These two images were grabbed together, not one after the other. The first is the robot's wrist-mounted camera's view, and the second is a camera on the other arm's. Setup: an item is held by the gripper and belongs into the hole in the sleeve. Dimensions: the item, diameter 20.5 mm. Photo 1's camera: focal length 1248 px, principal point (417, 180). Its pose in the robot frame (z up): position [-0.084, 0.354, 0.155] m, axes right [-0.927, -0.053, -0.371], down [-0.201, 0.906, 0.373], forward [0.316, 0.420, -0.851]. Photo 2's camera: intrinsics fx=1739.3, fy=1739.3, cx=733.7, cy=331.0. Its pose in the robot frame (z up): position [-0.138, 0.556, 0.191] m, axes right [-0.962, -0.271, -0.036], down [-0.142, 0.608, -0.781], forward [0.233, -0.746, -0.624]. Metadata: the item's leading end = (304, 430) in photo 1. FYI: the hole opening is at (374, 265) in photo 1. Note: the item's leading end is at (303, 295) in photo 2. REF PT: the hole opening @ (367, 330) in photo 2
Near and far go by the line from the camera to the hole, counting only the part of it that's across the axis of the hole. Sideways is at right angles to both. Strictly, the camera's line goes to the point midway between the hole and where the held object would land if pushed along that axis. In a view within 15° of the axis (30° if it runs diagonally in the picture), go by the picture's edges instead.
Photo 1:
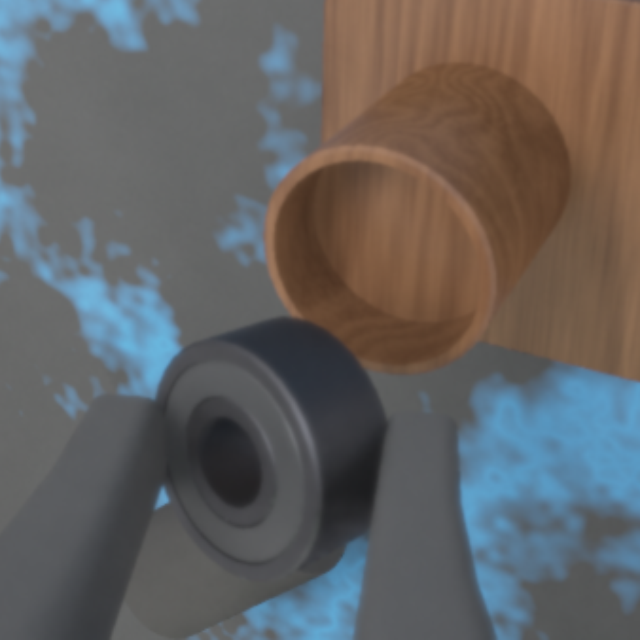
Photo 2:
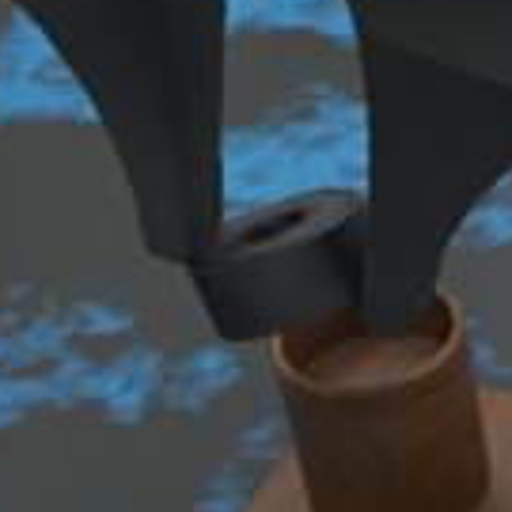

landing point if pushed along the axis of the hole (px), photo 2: (324, 383)
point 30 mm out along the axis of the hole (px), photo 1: (208, 444)
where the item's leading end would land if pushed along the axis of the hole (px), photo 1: (364, 358)
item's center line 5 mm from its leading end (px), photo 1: (262, 448)
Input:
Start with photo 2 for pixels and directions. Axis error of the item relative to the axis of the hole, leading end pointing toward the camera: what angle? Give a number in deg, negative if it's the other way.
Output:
18
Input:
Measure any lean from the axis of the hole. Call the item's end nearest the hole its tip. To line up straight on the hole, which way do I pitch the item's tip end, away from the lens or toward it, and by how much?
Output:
Away from the lens, 18°
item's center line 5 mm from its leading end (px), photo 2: (285, 256)
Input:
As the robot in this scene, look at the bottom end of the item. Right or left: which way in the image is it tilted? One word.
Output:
right
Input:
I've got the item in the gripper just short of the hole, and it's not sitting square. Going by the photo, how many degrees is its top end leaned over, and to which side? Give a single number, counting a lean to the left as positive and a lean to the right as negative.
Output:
11°
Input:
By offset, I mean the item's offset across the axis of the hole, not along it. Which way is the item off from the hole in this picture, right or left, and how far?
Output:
Left, 6.2 mm
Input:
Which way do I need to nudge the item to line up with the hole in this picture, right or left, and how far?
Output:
Right, 6.2 mm
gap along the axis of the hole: 12.9 mm
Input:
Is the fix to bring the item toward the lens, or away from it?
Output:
Away from the lens, 8.3 mm.
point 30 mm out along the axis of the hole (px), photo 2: (322, 118)
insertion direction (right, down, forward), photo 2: [0.04, 0.78, 0.62]
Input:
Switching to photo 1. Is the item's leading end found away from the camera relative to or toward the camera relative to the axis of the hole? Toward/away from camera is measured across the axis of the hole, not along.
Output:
away
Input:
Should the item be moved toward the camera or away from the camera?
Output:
toward the camera
